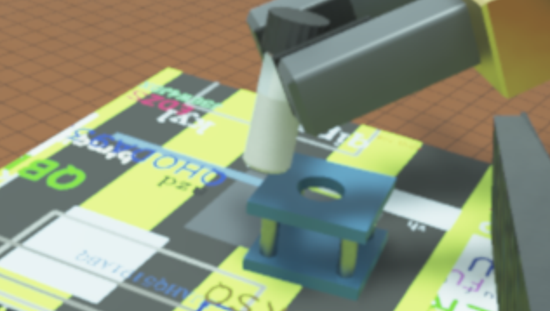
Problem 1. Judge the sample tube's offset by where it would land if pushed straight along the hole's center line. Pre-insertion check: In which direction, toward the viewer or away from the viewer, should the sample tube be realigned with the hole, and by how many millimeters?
Away from the viewer, 5.2 mm

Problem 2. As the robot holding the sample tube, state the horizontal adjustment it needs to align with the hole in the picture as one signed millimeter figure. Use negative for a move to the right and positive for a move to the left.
-15.6 mm

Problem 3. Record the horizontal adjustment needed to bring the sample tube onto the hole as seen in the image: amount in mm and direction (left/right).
15.6 mm right

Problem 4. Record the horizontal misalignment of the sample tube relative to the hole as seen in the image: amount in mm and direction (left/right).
15.6 mm left

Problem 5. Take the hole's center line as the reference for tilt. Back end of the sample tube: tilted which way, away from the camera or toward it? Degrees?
Away from the camera, 9°

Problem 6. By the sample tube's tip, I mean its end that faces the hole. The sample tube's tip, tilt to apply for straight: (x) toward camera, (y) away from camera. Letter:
y

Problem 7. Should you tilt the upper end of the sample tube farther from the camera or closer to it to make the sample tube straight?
closer

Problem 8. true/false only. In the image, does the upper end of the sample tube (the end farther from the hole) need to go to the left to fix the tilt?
true
